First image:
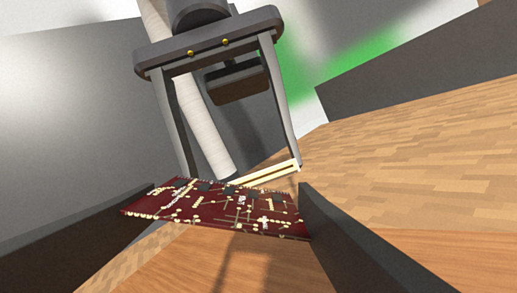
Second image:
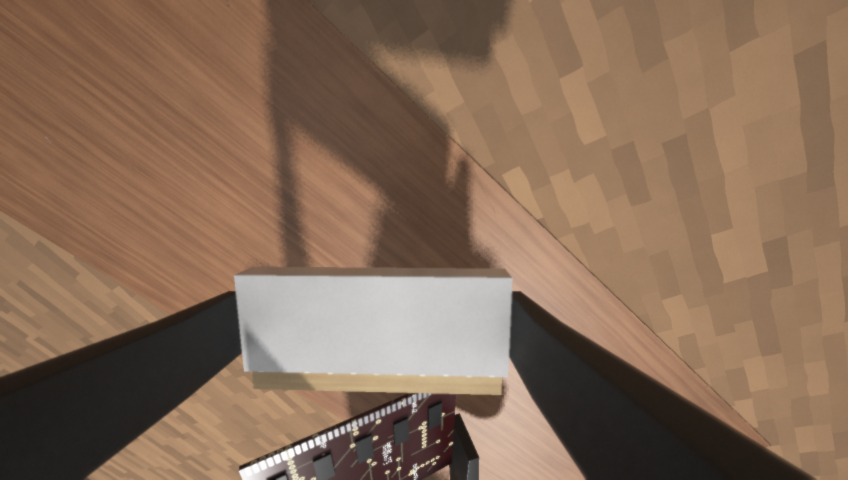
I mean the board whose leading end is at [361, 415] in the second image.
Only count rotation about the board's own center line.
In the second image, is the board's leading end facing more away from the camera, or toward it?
toward
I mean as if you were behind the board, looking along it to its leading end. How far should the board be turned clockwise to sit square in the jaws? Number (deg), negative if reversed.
-9.3
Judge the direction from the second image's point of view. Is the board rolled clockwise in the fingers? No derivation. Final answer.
no
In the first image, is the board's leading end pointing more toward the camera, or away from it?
away
